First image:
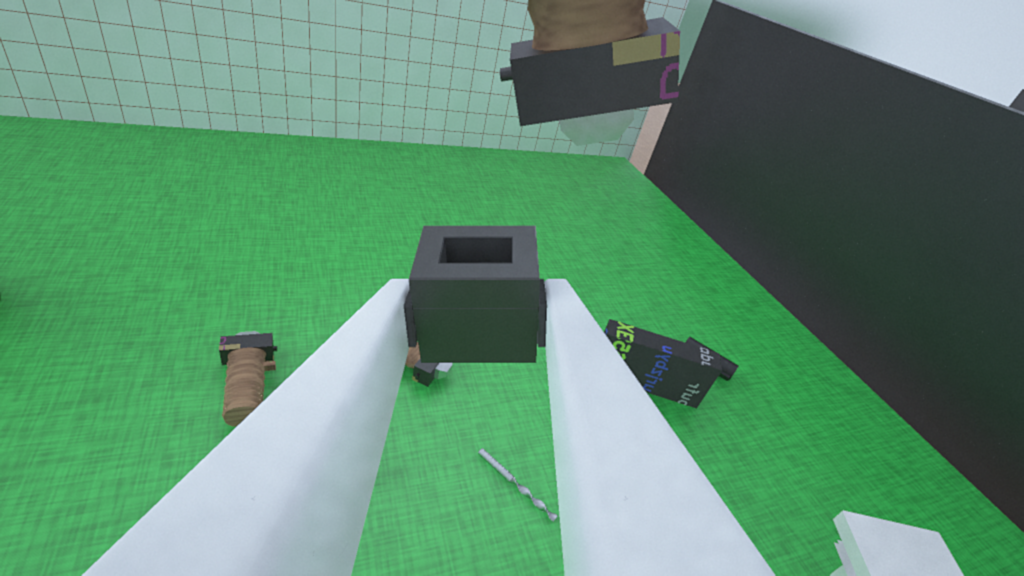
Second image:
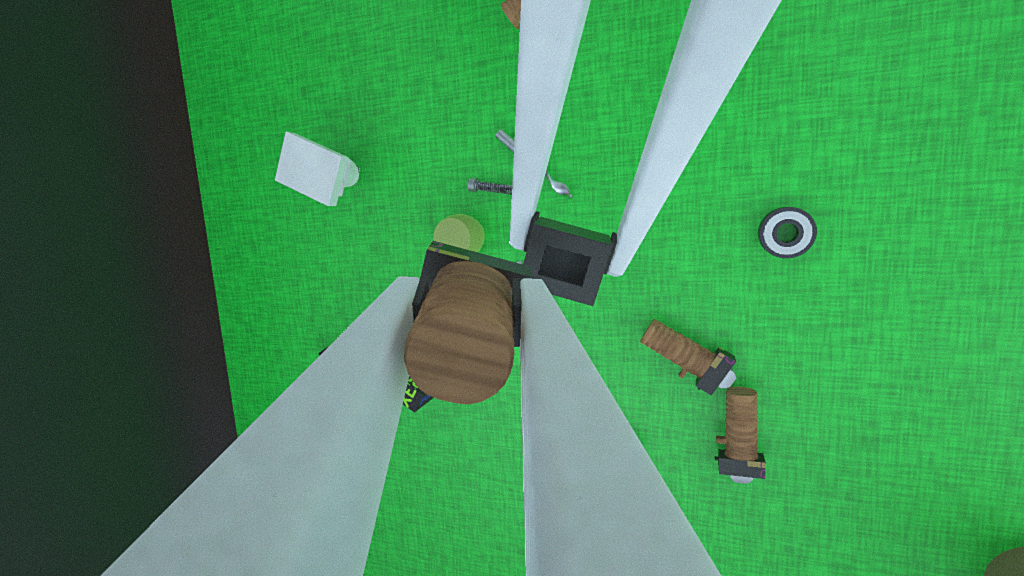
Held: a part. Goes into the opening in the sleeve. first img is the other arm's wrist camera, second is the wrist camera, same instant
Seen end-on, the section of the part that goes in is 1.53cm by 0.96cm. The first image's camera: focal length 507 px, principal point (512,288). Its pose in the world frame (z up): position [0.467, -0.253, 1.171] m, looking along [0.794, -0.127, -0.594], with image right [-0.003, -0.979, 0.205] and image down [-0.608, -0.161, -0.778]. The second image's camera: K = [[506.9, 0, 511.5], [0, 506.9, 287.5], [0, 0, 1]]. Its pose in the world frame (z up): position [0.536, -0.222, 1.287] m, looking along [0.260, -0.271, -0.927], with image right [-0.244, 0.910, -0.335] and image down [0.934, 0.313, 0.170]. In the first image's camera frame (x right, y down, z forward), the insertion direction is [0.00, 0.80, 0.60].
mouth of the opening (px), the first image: (476,249)
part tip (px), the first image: (595,138)
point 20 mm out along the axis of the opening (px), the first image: (473,174)
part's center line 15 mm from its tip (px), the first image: (591,67)
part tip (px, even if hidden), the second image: (477,269)
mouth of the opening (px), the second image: (563,265)
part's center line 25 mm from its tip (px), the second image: (473,291)
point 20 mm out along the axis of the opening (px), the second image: (561,277)
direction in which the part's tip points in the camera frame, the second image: [-0.01, -0.28, 0.96]
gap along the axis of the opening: 27.0 mm
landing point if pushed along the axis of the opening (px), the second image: (492,255)
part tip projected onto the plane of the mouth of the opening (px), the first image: (585,241)
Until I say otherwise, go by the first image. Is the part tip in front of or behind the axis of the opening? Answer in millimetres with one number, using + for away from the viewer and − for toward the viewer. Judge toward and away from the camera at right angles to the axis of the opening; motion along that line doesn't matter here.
4.8
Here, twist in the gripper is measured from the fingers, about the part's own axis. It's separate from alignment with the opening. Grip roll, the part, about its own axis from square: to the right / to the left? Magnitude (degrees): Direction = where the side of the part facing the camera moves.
14 degrees left
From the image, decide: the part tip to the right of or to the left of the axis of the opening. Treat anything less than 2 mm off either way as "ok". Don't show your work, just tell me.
right
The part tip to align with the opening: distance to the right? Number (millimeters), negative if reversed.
-27.3
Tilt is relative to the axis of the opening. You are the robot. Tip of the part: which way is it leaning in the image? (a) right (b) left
a
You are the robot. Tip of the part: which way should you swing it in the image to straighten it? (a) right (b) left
b
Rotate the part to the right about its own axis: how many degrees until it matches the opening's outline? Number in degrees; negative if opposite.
1
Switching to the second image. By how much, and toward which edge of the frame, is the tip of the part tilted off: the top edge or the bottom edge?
3° toward the top edge
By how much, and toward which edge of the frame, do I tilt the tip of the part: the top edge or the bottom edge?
3° toward the bottom edge
